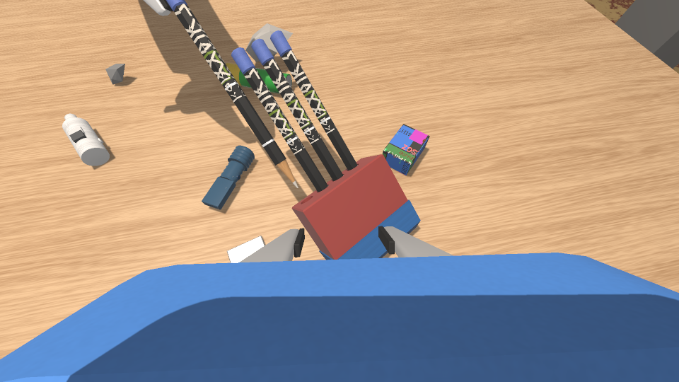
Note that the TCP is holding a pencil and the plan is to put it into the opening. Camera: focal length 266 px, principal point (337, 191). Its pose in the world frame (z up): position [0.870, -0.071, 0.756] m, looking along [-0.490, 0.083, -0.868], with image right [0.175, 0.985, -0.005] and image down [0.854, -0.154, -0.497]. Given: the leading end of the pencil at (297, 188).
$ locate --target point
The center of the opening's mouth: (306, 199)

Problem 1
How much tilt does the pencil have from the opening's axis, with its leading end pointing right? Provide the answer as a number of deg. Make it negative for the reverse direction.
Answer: 0

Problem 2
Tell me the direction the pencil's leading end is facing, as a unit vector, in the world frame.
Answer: [0.68, 0.39, -0.62]

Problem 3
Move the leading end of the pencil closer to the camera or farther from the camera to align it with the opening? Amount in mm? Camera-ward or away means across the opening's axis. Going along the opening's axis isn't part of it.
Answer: Hard to tell from this view: somewhere between 8.0 mm closer and 7.0 mm farther. I'd look again from closer, or from another side.

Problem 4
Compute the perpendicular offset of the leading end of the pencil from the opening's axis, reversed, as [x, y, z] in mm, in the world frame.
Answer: [1.5, 1.0, 2.3]

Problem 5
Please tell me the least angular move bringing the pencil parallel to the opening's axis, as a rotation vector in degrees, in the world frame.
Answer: [0, 0, 0]
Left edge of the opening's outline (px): (300, 203)
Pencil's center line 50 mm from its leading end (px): (256, 124)
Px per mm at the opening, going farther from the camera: 0.3
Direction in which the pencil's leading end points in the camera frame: [0.51, 0.83, 0.23]
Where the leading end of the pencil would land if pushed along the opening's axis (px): (305, 199)
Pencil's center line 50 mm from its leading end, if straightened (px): (256, 124)
